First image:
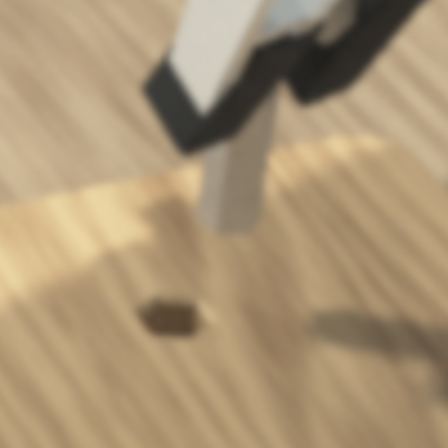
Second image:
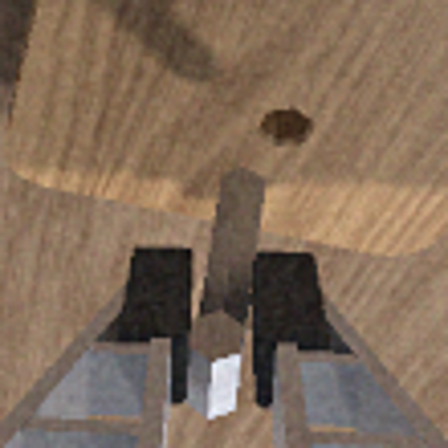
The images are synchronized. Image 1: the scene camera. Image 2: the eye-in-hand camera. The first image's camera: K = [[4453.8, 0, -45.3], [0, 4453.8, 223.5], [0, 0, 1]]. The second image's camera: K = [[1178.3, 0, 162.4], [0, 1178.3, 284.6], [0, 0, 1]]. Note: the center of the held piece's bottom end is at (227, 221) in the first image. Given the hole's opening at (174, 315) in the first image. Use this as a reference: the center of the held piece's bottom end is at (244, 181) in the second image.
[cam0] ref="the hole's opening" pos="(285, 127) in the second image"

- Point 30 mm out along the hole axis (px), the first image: (183, 78)
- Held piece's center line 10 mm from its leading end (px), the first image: (238, 140)
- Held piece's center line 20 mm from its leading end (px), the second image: (224, 305)
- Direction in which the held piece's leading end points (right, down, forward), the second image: [0.16, -0.83, 0.53]
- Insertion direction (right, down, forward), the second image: [0.07, -0.85, 0.52]
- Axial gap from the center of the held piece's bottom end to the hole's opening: 1.07 cm
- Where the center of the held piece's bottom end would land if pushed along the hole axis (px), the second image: (246, 119)
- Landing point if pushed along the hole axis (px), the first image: (223, 304)
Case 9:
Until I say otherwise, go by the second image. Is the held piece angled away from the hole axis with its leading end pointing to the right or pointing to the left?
Right
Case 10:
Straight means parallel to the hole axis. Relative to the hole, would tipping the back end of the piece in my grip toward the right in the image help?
Yes
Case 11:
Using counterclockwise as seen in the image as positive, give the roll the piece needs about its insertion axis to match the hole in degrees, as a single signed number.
-15
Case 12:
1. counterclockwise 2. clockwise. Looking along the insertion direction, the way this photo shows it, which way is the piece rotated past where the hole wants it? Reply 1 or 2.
1
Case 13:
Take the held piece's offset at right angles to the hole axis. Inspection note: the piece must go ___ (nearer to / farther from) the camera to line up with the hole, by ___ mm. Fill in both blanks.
Farther from, 1.6 mm
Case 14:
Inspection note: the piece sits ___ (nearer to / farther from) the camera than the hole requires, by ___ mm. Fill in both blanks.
Nearer to, 1.6 mm
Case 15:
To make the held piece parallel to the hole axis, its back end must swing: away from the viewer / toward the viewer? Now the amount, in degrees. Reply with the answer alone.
2° away
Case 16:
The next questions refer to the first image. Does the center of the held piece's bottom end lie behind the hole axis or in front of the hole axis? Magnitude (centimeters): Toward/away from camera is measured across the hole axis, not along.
0.25 cm behind
